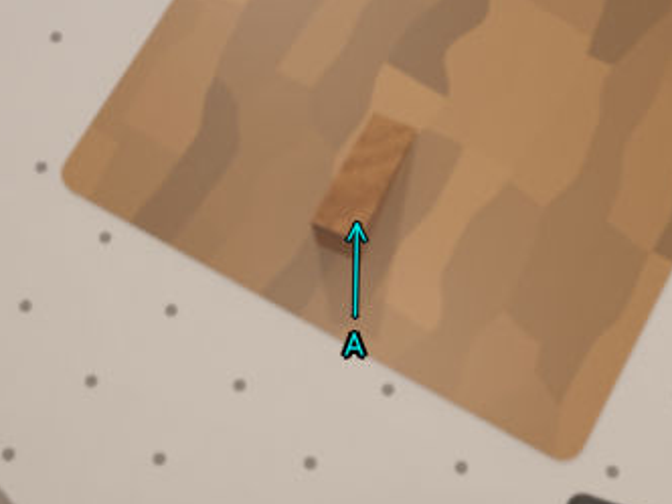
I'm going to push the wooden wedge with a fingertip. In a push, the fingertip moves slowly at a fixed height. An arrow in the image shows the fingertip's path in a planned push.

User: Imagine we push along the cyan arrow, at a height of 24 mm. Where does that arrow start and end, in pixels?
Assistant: From [355, 316] to [357, 223]

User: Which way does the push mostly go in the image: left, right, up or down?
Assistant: up

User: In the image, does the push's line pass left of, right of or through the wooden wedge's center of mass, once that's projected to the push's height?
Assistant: Through it

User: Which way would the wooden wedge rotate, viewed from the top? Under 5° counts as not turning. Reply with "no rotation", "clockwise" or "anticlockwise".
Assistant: no rotation
